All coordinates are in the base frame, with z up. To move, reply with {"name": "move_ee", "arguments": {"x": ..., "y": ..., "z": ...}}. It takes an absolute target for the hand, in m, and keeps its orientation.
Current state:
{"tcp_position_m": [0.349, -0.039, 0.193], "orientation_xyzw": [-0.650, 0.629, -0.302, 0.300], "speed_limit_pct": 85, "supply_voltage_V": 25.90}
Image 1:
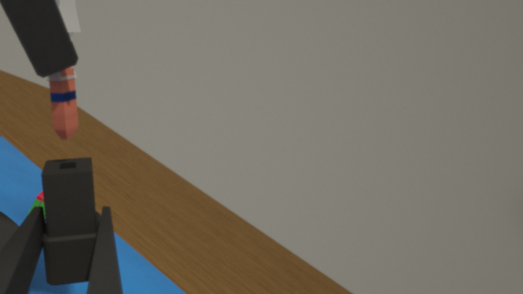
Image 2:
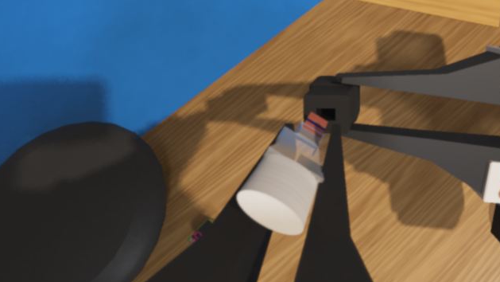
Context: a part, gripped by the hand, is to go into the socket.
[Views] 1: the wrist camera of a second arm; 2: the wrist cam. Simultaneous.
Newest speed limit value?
85%

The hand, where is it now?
[0.349, -0.039, 0.193]

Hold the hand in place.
{"name": "move_ee", "arguments": {"x": 0.349, "y": -0.039, "z": 0.193}}
